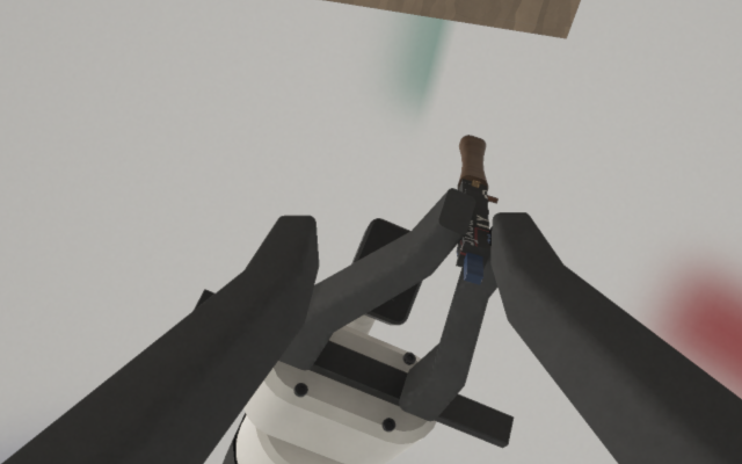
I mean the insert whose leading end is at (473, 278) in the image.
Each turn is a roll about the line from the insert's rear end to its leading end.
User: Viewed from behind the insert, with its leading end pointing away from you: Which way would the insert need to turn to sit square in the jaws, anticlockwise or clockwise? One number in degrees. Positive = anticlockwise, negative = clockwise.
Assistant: +9
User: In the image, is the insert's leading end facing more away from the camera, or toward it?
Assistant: toward
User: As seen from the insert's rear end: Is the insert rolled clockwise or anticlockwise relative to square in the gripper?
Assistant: clockwise
